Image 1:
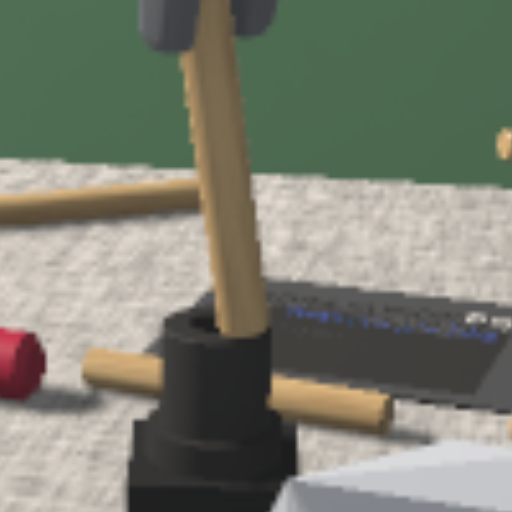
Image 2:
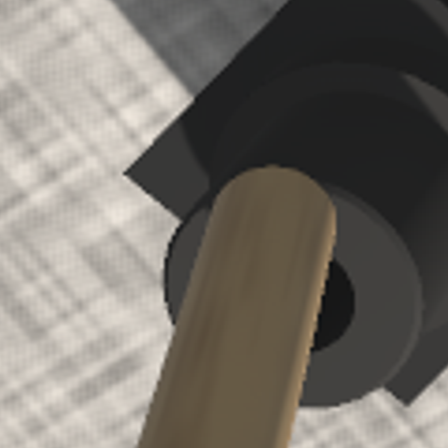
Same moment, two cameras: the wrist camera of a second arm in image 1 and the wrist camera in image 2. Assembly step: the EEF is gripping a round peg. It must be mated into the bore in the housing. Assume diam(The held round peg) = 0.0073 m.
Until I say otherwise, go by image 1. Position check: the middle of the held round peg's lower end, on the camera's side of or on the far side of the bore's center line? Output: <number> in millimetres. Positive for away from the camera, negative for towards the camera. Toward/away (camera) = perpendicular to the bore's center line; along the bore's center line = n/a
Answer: -3.7

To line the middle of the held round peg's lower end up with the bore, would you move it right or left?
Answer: Left

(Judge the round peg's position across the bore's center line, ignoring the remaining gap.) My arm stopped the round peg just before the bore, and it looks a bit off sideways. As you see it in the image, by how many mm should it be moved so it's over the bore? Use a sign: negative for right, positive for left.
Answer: +4.0 mm

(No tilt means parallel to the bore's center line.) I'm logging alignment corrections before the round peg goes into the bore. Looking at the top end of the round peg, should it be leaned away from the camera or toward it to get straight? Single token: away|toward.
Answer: away
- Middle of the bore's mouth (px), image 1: (216, 323)
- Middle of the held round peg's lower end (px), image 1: (244, 326)
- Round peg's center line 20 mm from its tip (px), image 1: (227, 200)
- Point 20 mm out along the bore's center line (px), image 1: (219, 189)
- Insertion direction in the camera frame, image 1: [0.04, 0.92, 0.40]
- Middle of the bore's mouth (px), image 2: (291, 296)
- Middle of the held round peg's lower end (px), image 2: (274, 220)
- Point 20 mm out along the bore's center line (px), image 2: (183, 439)
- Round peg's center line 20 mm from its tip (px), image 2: (239, 352)
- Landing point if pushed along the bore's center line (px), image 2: (278, 215)
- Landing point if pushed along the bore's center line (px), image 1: (244, 332)

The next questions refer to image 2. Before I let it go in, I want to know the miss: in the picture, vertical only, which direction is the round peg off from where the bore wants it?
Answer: Up

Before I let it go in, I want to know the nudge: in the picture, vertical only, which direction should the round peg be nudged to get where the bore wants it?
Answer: Down
